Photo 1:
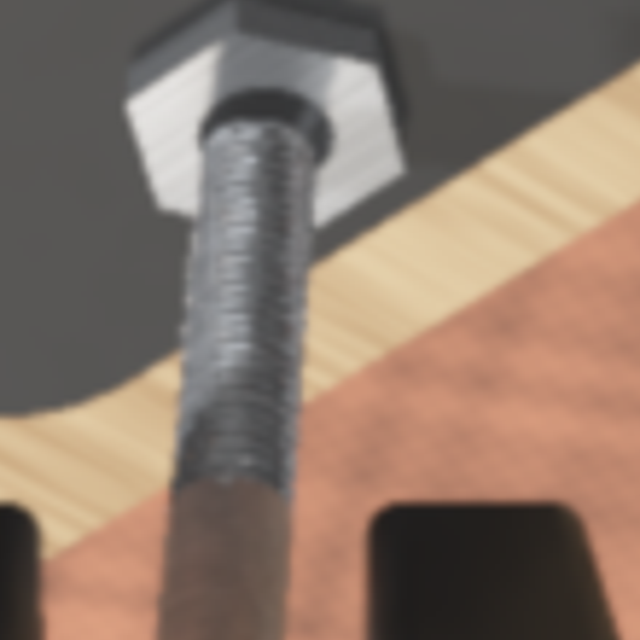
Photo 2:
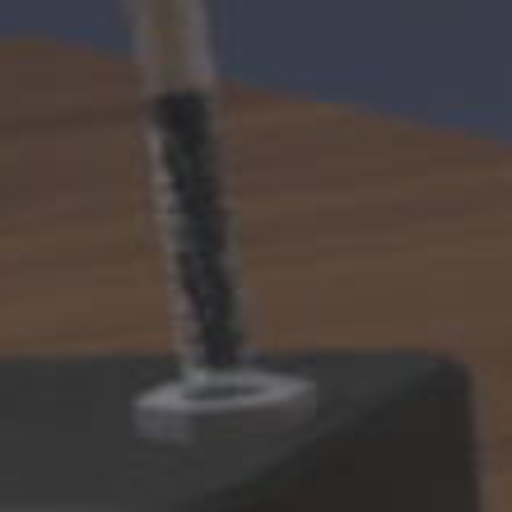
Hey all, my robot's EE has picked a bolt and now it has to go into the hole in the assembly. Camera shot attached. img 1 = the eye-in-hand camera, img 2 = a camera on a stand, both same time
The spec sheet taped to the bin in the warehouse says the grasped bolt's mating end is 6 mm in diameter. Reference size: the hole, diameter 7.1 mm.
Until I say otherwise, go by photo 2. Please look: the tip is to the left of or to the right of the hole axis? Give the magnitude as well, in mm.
left, 0.3 mm
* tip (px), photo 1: (259, 161)
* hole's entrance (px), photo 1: (266, 137)
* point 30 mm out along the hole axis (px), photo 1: (259, 609)
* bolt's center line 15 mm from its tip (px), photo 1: (241, 383)
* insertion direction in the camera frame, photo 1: [0.02, -0.60, 0.80]
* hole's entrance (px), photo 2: (224, 392)
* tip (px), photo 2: (218, 373)
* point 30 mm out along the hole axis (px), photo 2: (187, 19)
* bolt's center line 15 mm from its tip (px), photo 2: (192, 189)
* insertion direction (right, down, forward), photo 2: [0.09, 0.98, 0.20]
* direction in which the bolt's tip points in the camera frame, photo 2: [0.13, 0.97, 0.21]
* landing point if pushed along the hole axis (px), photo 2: (220, 393)
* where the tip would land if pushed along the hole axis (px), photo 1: (259, 138)
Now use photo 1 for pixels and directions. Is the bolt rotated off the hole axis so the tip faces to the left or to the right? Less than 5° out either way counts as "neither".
neither
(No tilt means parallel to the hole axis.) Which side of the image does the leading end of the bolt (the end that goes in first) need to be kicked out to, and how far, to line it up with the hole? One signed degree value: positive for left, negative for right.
2.6°
